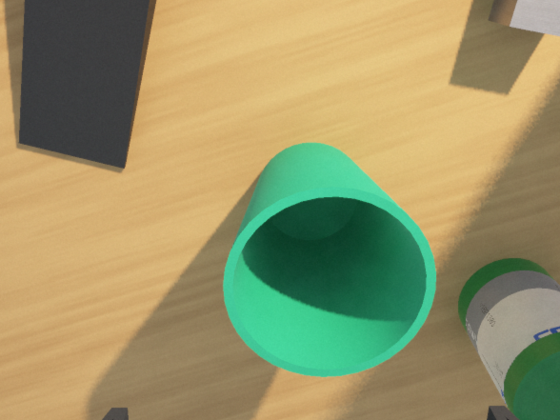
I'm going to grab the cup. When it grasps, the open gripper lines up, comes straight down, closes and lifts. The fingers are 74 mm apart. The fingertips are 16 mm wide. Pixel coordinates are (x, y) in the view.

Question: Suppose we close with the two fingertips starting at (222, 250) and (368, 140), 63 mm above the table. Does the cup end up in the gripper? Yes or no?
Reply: No
